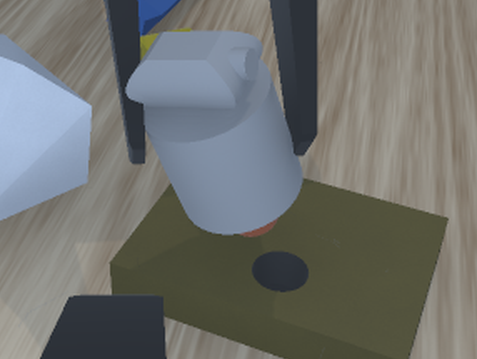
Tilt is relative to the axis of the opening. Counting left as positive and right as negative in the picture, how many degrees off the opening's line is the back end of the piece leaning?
18.1°

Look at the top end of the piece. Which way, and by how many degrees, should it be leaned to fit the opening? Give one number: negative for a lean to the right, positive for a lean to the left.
-18.1°

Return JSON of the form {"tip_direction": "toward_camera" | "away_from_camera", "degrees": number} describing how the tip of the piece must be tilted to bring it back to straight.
{"tip_direction": "toward_camera", "degrees": 8.9}

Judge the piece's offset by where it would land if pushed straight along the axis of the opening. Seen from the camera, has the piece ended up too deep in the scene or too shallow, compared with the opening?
Too deep

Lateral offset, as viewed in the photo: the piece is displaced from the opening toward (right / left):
Left
